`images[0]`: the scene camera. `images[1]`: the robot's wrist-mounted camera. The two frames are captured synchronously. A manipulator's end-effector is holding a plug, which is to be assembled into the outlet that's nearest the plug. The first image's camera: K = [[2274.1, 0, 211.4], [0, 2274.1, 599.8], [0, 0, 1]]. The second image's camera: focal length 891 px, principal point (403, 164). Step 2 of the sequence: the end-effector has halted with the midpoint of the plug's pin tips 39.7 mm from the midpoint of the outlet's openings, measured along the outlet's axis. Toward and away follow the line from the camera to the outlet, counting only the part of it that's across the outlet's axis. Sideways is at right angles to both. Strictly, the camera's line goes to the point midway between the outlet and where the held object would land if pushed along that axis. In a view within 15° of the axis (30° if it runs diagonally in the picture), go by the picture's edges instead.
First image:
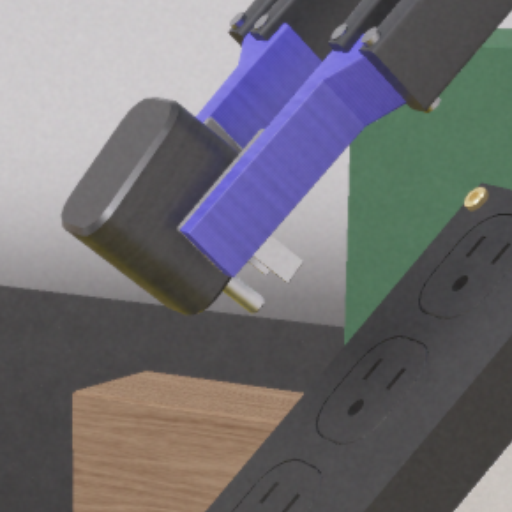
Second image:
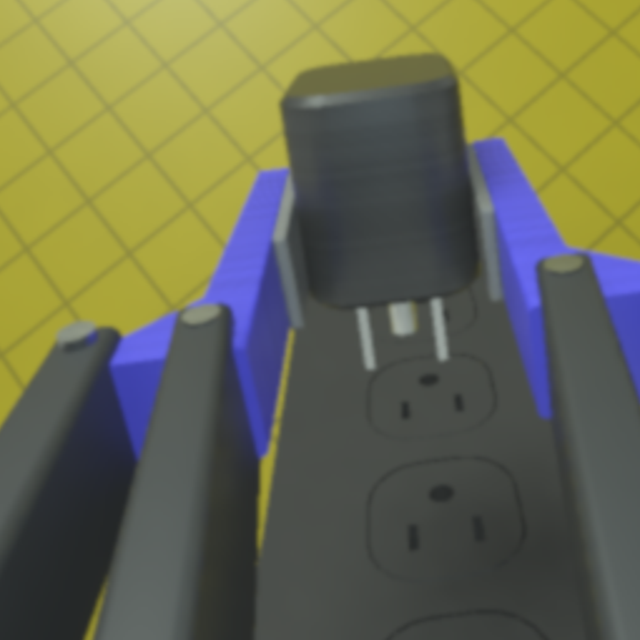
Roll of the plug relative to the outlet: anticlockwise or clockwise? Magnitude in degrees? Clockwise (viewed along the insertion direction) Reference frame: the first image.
0.0 degrees
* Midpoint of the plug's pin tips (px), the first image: (272, 286)
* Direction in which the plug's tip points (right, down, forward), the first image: [0.73, 0.50, 0.46]
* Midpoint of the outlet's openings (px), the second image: (443, 513)
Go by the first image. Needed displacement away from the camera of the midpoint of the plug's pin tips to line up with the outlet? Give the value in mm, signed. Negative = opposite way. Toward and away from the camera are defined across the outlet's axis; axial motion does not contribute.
2.0
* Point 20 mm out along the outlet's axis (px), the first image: (319, 338)
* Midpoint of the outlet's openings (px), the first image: (371, 389)
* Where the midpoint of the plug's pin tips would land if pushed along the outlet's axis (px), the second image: (433, 517)
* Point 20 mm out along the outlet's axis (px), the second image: (431, 430)
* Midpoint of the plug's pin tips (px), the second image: (406, 345)
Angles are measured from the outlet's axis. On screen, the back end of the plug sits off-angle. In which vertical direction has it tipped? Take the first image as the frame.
Down
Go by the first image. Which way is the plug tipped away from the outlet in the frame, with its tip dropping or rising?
rising
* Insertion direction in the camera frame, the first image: [0.66, 0.58, 0.47]
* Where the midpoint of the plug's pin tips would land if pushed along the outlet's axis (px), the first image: (376, 389)
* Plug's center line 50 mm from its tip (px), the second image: (369, 75)
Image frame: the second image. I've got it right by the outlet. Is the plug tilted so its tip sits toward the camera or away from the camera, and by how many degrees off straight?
Tip toward the camera, 5.9°
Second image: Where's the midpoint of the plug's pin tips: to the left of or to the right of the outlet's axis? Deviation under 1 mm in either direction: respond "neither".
Left
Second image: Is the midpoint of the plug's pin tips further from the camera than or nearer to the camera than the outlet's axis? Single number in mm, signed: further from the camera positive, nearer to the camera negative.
-0.4
